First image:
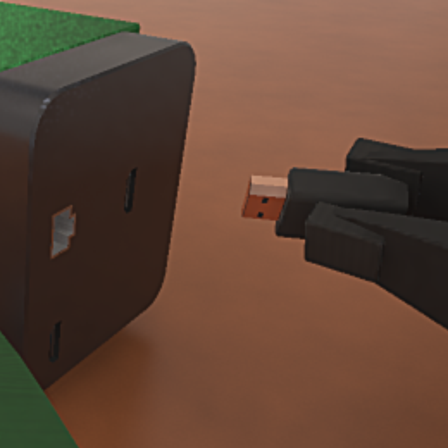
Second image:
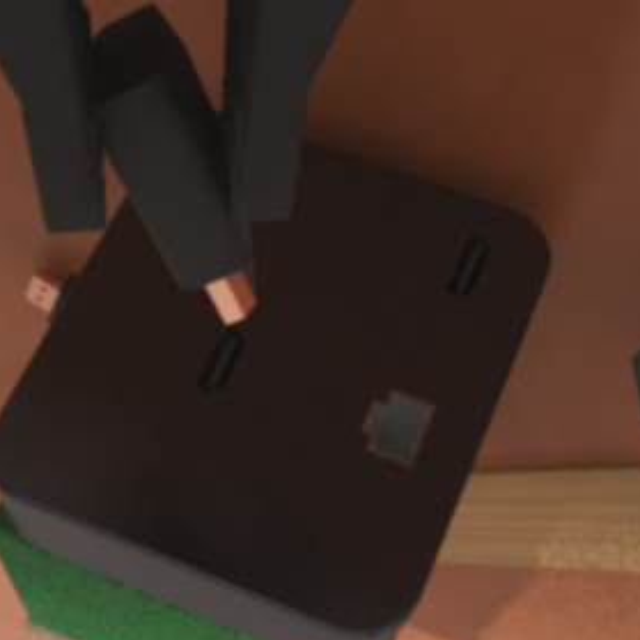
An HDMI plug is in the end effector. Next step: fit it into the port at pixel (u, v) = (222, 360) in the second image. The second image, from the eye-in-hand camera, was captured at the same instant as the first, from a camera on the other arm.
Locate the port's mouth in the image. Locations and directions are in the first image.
(129,191)
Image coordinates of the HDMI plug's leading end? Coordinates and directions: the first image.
(245,199)
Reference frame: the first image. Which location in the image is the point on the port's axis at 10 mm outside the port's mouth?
(159,201)
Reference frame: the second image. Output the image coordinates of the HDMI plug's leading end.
(239,285)
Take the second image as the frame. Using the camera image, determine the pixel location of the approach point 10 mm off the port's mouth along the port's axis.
(224,326)
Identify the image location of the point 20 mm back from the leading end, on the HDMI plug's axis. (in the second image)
(180,167)
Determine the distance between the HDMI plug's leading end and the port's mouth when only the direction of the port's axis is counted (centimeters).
3.73
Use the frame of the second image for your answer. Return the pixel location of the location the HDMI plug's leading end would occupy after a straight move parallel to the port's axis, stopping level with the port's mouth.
(228,421)
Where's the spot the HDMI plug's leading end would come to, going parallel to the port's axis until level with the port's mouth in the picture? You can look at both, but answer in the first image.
(122,163)
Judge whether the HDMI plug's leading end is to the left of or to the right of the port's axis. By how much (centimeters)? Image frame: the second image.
0.20 cm right
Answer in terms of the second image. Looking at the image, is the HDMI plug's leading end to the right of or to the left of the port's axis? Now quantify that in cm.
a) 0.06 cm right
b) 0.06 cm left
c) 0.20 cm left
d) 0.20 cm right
d
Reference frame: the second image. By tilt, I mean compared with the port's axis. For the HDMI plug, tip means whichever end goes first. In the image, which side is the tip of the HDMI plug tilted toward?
Right
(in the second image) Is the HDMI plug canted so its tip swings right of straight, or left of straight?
Right
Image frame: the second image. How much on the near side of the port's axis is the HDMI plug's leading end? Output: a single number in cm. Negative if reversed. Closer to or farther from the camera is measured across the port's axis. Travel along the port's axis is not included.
+1.27
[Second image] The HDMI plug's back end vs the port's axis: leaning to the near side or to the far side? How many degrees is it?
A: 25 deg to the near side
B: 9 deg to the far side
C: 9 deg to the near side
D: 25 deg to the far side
B
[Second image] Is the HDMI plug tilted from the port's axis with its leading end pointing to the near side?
yes
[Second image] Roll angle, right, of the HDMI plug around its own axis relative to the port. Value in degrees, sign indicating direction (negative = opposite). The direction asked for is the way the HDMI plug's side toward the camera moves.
+28
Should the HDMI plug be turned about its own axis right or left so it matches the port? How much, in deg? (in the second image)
28 deg left
